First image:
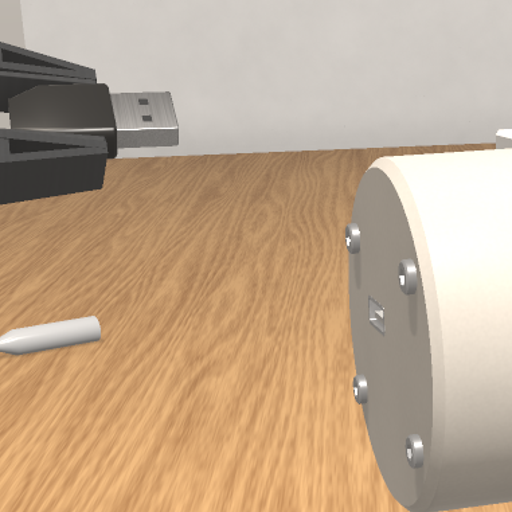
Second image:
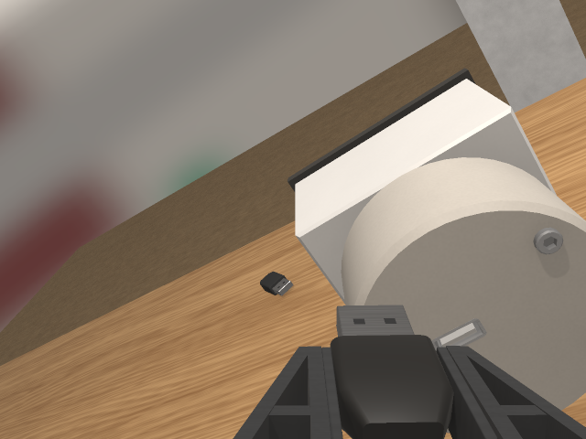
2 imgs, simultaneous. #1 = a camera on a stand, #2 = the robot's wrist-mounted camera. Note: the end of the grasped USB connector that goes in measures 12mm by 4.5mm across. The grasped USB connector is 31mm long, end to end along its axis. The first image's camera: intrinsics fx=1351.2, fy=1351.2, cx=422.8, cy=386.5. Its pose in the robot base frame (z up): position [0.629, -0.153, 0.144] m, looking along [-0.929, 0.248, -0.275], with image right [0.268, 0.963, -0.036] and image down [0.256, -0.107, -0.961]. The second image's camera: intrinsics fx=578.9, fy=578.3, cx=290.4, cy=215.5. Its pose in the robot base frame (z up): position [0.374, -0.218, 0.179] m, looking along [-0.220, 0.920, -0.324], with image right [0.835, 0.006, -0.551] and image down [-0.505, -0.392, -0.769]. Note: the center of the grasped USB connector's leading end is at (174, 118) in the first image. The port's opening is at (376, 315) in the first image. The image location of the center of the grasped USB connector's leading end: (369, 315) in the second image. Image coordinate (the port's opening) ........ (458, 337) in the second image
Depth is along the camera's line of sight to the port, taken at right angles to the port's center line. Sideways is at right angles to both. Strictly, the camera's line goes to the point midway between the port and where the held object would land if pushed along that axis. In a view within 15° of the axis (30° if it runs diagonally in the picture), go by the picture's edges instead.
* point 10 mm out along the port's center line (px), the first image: (329, 319)
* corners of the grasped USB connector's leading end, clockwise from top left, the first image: (170, 90), (179, 128), (178, 146), (169, 109)
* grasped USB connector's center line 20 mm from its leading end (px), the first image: (70, 122)
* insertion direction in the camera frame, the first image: [0.96, -0.11, 0.25]
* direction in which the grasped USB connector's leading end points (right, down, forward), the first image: [0.95, -0.09, 0.29]
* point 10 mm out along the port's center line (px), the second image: (469, 361)
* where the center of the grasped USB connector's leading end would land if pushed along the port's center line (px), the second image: (351, 230)
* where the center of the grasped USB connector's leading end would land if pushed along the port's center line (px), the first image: (358, 108)
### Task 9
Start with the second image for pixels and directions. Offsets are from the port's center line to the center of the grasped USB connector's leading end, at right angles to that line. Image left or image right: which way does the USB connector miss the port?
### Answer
Image left
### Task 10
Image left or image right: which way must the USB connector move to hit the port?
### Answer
Image right
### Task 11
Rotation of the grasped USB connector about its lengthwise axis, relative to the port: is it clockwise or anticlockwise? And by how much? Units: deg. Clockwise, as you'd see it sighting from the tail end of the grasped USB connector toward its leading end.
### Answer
33° clockwise
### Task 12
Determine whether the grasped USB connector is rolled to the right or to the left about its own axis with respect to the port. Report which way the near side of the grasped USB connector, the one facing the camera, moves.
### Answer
right
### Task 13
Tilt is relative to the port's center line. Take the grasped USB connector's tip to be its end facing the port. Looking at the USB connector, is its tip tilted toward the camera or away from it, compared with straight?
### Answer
away
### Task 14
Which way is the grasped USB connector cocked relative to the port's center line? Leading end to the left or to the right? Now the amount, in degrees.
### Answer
2° left
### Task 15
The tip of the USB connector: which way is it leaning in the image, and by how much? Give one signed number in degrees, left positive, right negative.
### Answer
2°
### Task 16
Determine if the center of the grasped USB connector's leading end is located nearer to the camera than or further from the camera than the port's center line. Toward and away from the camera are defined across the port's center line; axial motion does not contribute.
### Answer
nearer
